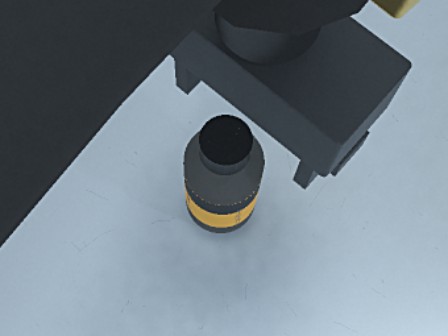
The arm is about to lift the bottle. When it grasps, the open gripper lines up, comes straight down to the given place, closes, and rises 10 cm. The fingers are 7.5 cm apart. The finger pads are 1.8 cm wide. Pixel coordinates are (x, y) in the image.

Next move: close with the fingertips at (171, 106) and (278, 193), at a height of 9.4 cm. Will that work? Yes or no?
Yes
